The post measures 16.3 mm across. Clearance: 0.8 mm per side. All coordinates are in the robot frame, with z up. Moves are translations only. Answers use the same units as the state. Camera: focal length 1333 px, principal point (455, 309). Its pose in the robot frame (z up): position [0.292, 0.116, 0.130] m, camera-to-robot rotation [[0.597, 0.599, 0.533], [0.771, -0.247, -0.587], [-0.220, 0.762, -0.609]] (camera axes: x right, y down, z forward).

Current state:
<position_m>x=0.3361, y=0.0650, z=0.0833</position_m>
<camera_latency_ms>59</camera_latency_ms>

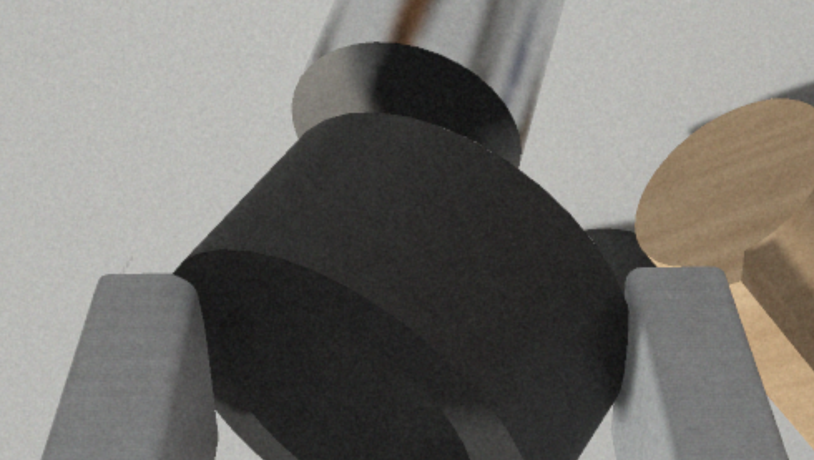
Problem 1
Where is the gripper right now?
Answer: x=0.3361, y=0.0650, z=0.0833
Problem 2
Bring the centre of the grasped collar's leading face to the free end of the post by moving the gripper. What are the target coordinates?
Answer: x=0.3322, y=0.0605, z=0.0721
